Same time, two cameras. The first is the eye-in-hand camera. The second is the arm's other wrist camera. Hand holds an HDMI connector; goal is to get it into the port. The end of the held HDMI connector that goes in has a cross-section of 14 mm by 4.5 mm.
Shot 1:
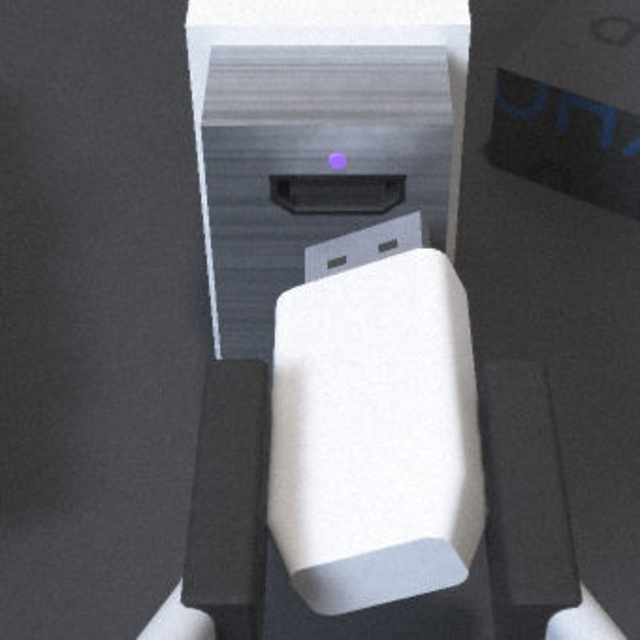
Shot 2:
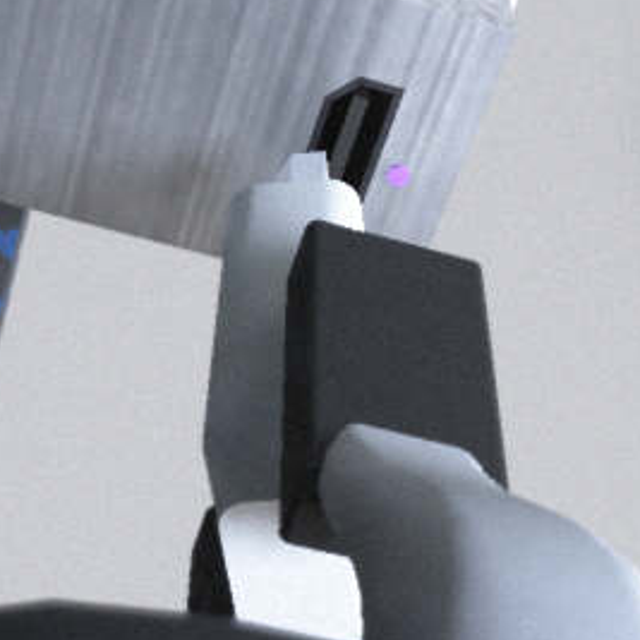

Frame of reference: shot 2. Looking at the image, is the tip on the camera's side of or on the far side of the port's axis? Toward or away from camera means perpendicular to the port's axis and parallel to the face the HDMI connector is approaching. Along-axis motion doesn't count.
Far side

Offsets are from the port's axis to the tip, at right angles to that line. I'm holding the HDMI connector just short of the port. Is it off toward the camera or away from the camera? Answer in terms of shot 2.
It's off away from the camera.

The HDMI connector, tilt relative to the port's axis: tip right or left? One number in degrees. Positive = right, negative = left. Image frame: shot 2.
+1

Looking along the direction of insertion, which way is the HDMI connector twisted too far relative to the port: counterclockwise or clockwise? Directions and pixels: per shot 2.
counterclockwise

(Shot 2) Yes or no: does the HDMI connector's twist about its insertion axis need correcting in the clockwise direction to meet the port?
Yes

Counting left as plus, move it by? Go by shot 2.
-3 mm
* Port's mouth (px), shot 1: (337, 195)
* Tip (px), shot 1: (369, 241)
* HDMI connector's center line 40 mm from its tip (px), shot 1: (377, 538)
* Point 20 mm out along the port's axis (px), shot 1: (337, 317)
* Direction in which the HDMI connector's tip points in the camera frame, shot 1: [-0.01, -0.65, 0.76]
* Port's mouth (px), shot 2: (341, 158)
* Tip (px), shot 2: (308, 225)
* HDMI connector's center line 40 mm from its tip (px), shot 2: (294, 545)
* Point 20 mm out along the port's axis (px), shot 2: (342, 289)
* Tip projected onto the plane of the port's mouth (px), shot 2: (308, 188)
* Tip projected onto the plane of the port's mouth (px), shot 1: (368, 207)
